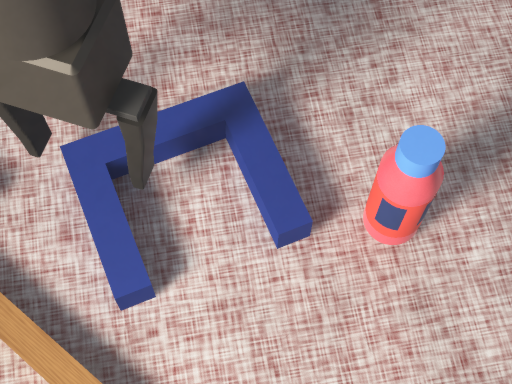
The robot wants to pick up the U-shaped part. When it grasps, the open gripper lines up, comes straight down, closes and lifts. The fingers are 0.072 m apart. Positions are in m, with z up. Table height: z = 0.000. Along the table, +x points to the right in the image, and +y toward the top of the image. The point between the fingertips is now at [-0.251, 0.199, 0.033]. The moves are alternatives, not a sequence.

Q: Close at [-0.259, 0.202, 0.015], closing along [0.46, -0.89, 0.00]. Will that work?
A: No

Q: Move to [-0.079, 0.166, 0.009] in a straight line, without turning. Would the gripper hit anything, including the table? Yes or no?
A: Yes

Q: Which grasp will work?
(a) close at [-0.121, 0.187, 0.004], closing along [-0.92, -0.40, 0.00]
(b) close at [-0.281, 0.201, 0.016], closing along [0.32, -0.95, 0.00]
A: (a)

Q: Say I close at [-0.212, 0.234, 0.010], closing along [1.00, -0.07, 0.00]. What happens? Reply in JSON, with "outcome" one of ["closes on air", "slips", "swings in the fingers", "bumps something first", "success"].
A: {"outcome": "bumps something first"}

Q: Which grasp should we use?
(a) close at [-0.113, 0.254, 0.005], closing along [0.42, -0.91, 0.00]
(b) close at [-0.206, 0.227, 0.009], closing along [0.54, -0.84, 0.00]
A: (b)

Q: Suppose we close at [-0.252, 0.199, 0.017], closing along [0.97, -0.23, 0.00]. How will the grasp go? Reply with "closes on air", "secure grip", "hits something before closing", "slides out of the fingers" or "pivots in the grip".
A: secure grip

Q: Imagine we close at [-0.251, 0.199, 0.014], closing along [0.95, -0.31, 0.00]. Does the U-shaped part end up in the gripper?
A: Yes

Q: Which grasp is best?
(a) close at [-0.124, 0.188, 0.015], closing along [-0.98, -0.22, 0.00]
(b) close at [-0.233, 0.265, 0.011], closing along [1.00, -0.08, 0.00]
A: (a)

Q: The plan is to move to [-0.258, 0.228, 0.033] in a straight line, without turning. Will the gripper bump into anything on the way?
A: No.

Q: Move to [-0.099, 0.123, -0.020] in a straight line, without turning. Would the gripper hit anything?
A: Yes
